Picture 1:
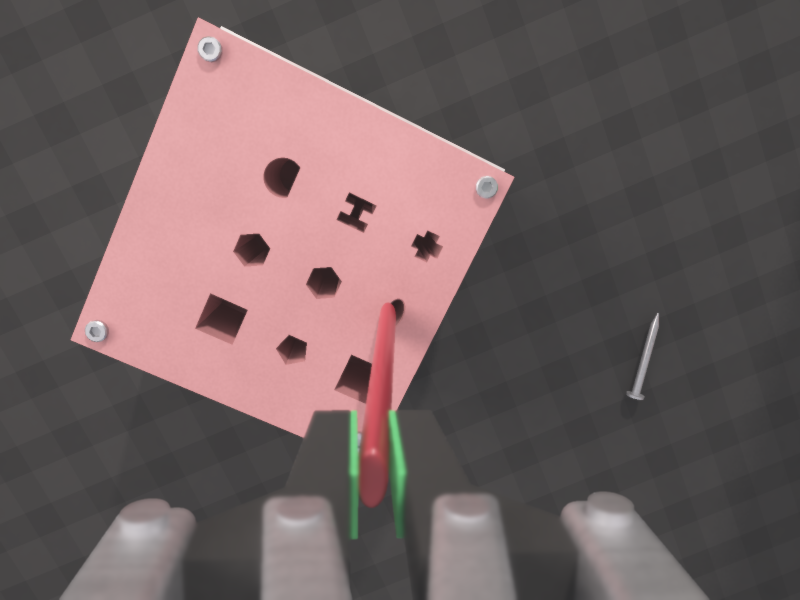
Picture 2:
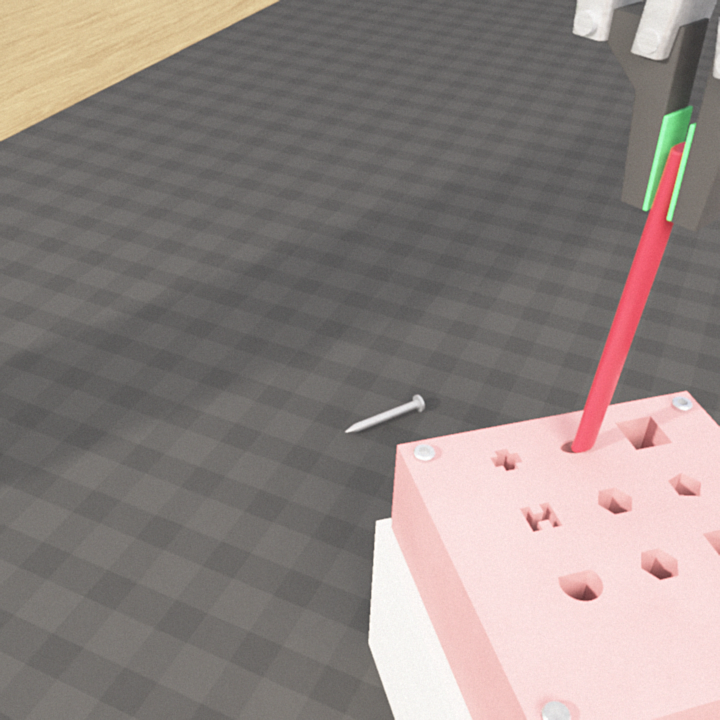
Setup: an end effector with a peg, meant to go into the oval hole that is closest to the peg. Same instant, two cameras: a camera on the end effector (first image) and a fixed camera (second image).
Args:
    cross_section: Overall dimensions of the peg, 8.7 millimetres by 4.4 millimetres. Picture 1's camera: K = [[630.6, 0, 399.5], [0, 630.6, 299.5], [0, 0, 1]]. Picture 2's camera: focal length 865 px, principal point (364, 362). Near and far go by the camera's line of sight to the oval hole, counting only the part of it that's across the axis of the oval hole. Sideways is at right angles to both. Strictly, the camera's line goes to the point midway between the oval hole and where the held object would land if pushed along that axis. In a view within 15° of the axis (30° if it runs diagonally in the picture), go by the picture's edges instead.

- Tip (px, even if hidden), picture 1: (387, 317)
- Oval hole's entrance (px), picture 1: (393, 314)
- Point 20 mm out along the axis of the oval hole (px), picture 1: (396, 334)
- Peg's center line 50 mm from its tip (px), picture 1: (381, 384)
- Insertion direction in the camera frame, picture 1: [-0.05, -0.21, 0.98]
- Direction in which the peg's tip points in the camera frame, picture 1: [0.01, -0.23, 0.97]
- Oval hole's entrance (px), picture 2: (576, 446)
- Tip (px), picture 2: (583, 445)
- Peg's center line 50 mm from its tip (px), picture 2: (636, 291)
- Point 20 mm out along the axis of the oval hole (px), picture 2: (590, 388)
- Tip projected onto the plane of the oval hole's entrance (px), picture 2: (582, 448)
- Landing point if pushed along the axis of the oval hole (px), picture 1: (387, 316)

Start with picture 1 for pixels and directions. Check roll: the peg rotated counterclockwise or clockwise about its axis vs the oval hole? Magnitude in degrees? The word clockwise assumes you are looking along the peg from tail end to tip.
Counterclockwise, 24°

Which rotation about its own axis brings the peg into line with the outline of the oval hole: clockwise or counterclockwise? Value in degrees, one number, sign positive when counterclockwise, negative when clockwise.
-24

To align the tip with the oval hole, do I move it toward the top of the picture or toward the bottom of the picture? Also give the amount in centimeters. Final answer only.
Up, 0.1 cm

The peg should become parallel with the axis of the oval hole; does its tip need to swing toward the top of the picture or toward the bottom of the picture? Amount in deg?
Down, 1°

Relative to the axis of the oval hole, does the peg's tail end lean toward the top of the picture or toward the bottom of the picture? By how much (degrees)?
Down, 1°

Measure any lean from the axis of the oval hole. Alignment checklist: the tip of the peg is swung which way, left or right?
right

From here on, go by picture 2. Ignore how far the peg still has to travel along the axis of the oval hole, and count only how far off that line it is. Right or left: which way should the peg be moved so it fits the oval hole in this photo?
left

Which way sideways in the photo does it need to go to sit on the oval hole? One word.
left
